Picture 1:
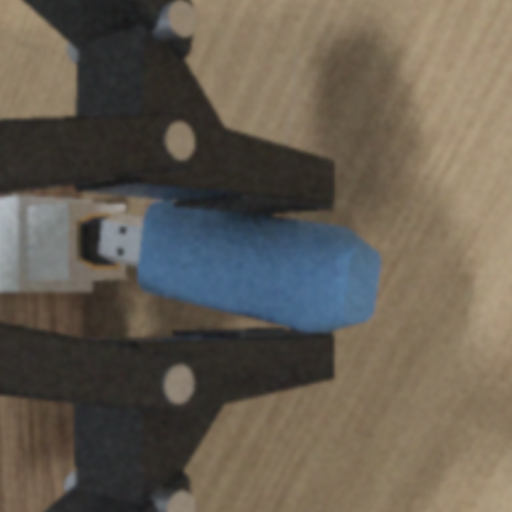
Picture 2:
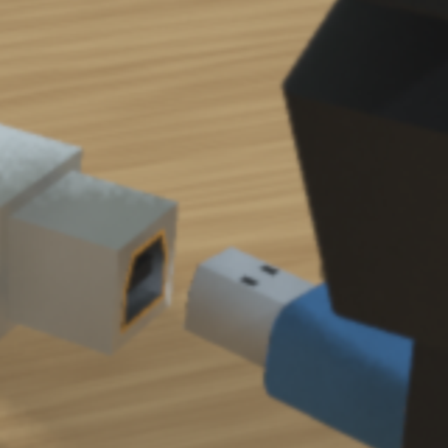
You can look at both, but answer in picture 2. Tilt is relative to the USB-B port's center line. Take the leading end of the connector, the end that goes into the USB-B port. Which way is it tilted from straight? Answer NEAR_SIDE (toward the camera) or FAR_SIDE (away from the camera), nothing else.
FAR_SIDE
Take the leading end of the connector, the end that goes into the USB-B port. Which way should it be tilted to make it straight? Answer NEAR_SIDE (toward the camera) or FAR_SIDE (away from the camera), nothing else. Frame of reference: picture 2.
NEAR_SIDE
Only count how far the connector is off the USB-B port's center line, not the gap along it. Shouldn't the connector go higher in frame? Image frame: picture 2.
No
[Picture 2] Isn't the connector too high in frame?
Yes
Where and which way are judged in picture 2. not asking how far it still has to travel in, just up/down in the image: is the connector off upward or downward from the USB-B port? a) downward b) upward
b
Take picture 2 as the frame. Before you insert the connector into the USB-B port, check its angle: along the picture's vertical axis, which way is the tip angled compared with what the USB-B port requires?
Up
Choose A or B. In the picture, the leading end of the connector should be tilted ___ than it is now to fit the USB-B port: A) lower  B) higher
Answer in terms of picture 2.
A
